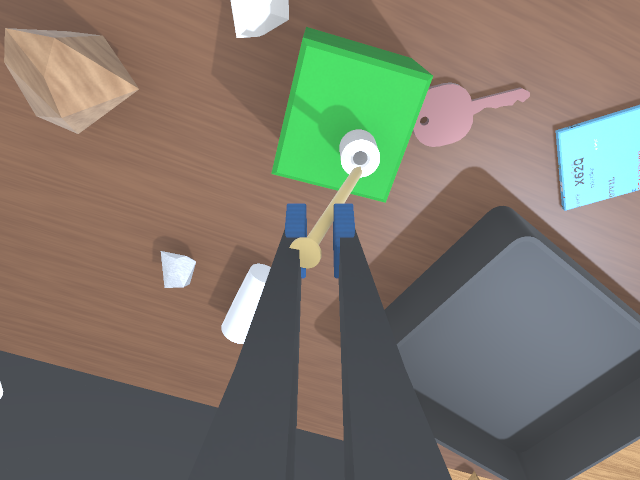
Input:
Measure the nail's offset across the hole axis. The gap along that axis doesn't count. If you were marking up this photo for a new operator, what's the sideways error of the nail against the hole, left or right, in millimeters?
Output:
Left, 0.7 mm

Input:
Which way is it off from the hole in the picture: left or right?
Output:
Left

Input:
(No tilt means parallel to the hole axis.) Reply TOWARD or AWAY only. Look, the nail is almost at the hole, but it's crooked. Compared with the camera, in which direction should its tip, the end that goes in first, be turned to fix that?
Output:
TOWARD

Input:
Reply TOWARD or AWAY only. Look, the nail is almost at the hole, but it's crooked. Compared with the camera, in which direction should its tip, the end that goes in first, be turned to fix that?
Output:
TOWARD

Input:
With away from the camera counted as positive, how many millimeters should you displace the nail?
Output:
-2.9 mm

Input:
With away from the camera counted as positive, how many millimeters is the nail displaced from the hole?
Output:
2.9 mm

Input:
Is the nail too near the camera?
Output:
No

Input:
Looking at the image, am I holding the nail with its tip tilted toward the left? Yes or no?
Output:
No
